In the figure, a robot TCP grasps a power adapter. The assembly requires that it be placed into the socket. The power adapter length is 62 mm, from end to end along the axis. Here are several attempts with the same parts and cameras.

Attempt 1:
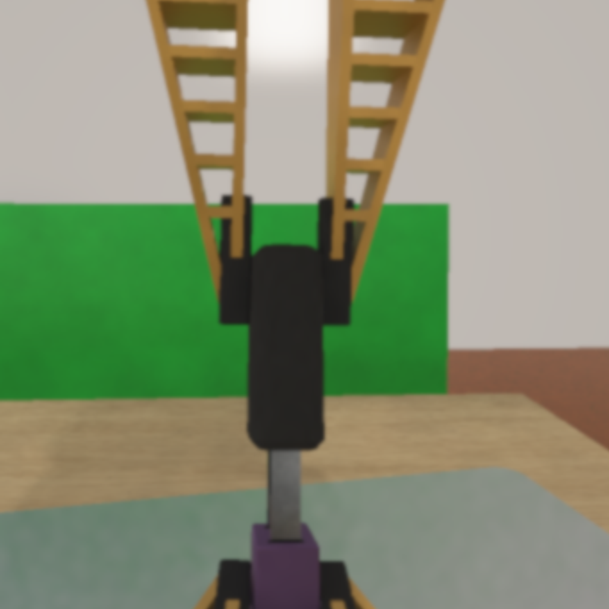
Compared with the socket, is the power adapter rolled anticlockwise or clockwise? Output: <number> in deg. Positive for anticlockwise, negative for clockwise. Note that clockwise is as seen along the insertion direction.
0
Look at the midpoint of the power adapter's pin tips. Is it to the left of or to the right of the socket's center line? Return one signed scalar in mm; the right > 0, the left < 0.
0.0
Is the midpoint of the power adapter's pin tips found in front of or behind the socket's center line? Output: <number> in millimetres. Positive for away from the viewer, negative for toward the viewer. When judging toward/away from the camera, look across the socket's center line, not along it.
0.0
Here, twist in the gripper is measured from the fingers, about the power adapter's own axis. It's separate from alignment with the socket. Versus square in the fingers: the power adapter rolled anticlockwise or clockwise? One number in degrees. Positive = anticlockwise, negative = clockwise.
0
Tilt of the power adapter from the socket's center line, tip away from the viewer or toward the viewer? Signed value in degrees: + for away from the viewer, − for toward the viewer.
0

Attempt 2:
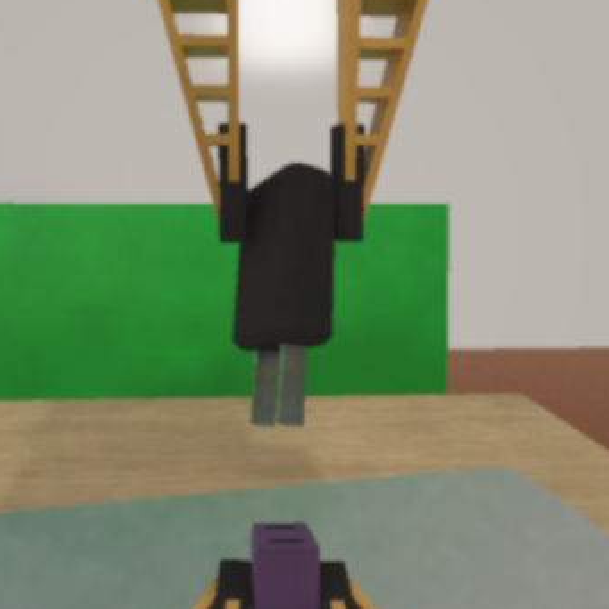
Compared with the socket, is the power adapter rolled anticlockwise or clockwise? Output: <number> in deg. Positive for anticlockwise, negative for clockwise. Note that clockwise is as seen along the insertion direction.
26
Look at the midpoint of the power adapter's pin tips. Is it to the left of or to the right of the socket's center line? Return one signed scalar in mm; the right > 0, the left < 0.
-1.7
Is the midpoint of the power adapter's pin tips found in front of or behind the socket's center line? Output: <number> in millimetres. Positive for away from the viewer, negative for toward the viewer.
4.2
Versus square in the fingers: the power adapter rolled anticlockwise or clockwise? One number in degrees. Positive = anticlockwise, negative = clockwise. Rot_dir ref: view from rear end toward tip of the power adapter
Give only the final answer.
26
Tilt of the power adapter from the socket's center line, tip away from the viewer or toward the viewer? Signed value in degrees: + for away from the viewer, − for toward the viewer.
-6

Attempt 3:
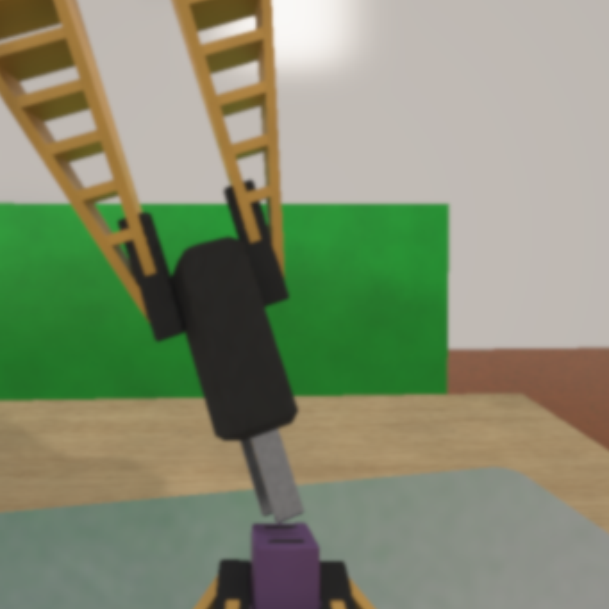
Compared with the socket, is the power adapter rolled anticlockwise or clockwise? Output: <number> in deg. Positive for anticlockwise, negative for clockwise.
11
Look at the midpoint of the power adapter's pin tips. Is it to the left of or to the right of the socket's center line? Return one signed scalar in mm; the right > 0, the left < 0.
-0.1
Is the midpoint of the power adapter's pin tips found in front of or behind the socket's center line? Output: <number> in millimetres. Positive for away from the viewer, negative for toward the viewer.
1.6
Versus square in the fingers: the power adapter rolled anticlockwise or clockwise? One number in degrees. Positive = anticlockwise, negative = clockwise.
14
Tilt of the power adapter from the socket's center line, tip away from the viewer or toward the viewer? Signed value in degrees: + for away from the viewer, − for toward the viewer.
-1

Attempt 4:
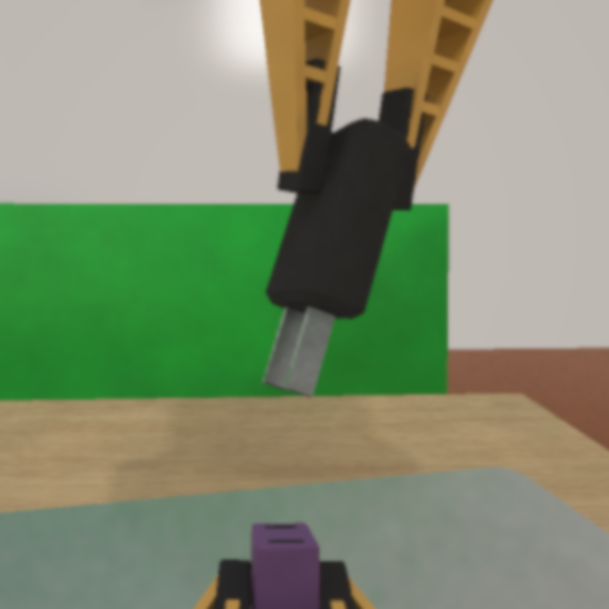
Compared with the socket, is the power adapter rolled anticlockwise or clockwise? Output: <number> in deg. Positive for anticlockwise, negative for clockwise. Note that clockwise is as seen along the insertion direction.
19
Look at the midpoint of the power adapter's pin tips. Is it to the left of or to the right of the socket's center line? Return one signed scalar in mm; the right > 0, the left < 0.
0.5
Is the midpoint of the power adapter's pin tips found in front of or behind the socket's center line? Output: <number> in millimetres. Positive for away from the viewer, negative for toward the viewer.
-6.1
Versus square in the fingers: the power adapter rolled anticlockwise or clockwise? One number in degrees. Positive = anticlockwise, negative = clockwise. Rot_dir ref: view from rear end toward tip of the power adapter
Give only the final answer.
-9
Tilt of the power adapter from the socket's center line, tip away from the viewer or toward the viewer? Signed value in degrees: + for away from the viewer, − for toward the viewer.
-2
